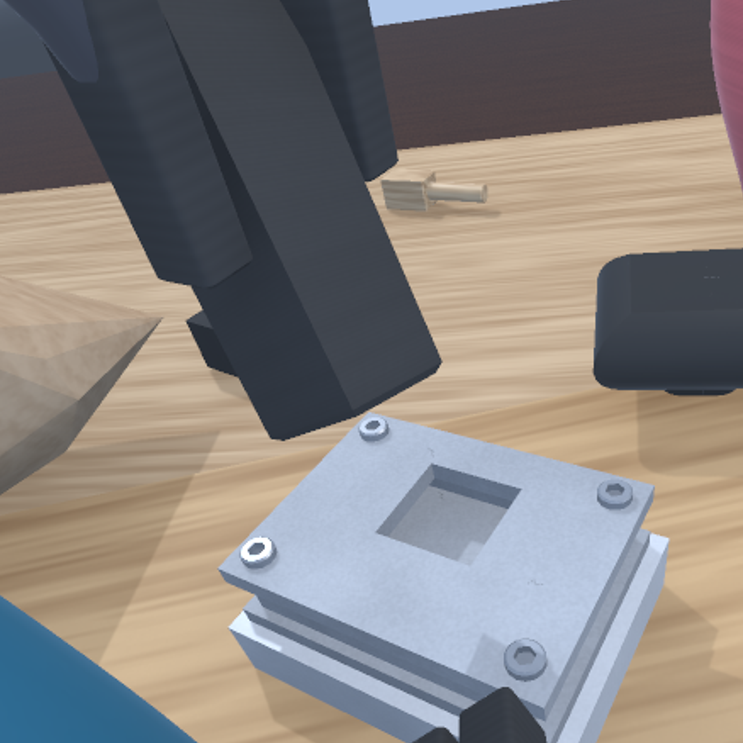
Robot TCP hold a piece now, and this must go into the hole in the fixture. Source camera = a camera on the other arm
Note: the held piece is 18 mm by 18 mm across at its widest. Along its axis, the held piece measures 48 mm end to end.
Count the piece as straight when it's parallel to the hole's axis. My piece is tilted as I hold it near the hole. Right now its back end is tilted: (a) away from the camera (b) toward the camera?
a
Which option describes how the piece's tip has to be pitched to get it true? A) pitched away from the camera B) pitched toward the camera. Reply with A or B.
A
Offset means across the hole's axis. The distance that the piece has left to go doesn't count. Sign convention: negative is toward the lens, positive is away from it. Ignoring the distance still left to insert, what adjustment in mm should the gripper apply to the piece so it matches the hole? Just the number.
10.9
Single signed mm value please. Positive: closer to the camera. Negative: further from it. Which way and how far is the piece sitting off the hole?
10.9
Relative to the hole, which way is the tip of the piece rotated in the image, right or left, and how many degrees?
Right, 10 degrees
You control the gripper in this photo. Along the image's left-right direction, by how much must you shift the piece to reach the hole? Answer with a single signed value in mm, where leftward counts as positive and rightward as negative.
-9.5 mm
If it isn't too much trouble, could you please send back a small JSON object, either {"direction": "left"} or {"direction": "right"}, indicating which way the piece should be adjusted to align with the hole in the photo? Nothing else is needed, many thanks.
{"direction": "right"}
